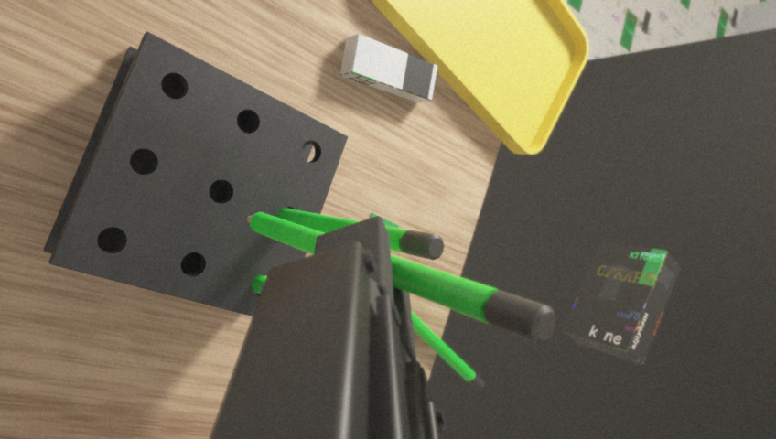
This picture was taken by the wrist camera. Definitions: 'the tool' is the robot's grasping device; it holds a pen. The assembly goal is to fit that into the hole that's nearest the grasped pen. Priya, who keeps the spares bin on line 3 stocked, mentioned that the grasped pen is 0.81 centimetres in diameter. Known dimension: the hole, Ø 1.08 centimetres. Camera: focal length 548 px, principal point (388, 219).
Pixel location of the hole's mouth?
(221, 191)
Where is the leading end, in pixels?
(246, 217)
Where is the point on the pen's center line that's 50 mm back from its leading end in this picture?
(308, 240)
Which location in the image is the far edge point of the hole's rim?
(233, 194)
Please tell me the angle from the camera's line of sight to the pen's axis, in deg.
26°
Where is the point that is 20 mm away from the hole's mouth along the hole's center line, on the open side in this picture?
(237, 194)
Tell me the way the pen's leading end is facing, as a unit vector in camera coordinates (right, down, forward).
[-0.62, -0.16, 0.77]
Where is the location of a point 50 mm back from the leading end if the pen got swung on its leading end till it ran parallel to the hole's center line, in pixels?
(299, 230)
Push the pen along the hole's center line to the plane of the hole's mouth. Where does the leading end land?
(228, 213)
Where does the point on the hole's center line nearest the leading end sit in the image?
(239, 194)
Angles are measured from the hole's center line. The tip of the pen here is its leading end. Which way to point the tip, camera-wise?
Away from the camera.
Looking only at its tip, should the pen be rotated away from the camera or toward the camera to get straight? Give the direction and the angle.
Away from the camera, 5°
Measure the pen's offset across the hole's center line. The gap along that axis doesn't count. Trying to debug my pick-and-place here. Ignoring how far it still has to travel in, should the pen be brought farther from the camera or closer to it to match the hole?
Closer
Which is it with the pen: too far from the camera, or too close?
Too far from the camera, 5 mm.
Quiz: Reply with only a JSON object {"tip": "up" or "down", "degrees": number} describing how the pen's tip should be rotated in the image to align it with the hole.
{"tip": "down", "degrees": 3}
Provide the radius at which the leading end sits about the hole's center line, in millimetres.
10 mm
